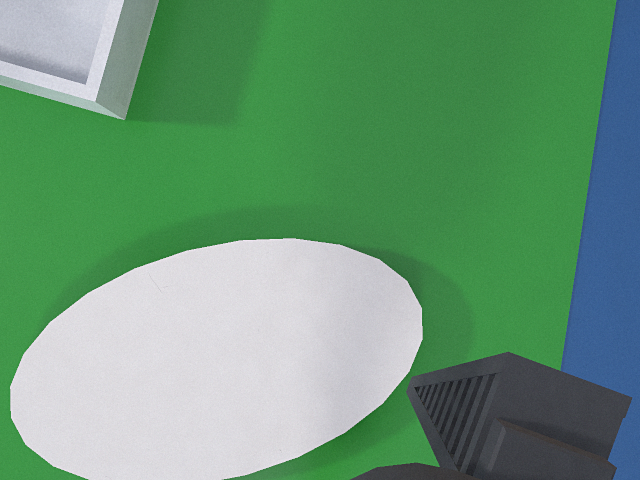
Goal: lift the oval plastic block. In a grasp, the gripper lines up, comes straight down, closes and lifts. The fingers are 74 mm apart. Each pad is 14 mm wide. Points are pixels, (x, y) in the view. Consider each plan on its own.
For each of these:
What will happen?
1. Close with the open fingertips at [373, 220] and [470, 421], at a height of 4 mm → It slips out as the fingers close.
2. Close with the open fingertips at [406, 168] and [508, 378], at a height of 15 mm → The fingers miss it, and close on air.
